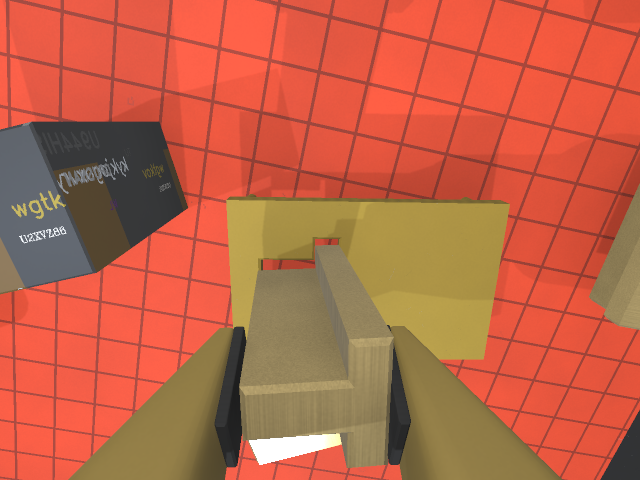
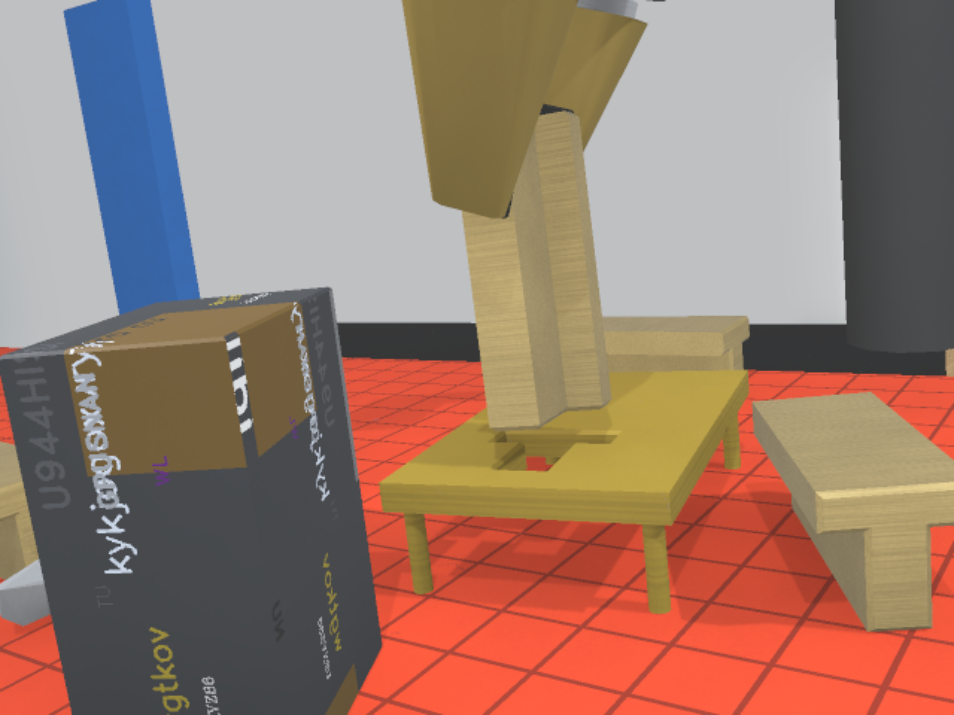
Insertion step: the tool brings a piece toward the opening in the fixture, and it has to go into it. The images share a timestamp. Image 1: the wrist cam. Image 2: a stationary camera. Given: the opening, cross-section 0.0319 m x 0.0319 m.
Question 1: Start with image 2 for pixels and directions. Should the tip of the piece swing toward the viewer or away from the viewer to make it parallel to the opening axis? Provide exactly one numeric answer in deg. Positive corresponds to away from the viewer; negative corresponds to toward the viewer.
5
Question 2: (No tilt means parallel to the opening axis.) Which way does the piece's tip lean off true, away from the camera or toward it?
Toward
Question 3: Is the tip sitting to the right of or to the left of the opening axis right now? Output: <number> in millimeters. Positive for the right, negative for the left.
0
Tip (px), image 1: (298, 283)
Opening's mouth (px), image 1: (299, 276)
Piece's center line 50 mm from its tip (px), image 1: (308, 349)
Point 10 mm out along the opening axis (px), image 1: (298, 286)
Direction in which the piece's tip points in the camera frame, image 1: [-0.10, -0.25, 0.96]
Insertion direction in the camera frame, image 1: [-0.01, -0.30, 0.95]
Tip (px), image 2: (536, 418)
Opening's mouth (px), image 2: (540, 448)
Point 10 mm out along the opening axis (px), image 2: (536, 411)
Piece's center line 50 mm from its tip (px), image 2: (512, 221)
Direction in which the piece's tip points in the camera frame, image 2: [0.13, 0.99, 0.10]
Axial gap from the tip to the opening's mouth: 8 mm
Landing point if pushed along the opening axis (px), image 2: (539, 449)
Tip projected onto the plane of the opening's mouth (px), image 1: (299, 275)
